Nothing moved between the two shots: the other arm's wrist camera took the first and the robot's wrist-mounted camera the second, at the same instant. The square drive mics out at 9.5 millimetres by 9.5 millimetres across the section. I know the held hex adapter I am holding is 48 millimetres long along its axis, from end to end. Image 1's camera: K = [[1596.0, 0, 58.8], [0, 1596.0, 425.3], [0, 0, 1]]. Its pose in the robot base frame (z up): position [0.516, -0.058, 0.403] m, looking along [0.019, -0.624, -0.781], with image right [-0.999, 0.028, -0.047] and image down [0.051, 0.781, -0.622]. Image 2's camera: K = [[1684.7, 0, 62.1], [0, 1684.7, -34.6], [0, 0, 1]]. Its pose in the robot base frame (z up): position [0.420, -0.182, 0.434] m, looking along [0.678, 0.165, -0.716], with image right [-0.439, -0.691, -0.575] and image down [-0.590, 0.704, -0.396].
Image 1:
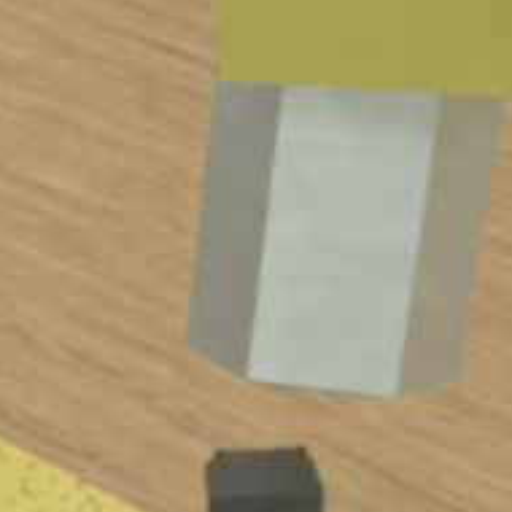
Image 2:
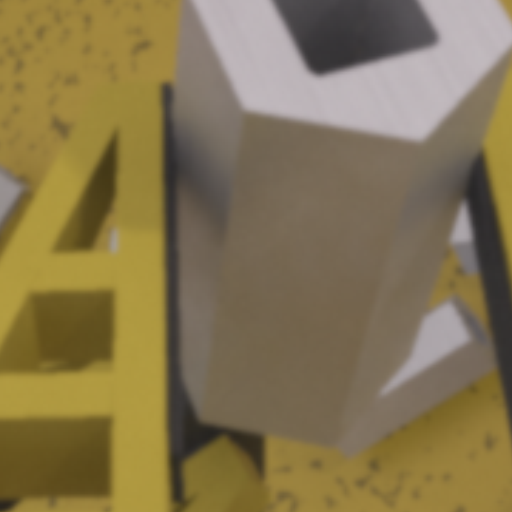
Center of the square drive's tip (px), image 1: (262, 459)
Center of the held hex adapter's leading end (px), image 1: (320, 364)
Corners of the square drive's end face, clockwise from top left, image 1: (213, 447), (304, 444), (314, 471), (218, 475)
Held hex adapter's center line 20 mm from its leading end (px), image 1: (352, 130)
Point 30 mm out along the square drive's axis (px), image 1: (255, 96)
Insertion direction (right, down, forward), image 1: [0.05, 0.96, 0.27]
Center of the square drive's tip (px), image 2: (203, 351)
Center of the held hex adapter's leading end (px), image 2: (281, 334)
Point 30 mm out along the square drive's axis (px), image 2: (200, 145)
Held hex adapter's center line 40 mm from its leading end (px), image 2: (334, 75)
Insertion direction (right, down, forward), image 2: [0.07, 0.73, 0.68]
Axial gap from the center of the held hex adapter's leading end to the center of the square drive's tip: 6.7 mm
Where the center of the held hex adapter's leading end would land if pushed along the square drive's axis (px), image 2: (279, 375)
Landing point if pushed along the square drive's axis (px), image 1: (321, 439)
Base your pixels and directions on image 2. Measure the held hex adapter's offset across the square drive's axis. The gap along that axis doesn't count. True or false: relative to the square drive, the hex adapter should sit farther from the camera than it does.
True
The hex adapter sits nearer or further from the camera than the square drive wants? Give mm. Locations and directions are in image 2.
Nearer, 2.3 mm.
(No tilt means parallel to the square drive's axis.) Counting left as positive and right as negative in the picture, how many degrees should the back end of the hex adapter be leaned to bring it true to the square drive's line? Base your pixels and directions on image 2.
4°
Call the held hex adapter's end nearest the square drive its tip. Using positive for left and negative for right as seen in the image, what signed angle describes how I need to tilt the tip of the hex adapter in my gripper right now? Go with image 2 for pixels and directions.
-4°
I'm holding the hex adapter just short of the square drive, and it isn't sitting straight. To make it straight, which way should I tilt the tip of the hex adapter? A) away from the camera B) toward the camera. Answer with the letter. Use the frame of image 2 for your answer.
B
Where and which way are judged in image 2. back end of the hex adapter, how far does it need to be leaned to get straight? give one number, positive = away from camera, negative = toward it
+7°
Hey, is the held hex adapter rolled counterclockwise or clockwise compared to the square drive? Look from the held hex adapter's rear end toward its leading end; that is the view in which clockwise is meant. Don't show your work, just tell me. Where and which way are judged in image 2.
Clockwise
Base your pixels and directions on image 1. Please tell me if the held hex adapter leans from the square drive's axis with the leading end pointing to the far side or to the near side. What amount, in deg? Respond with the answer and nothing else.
Near side, 1 deg
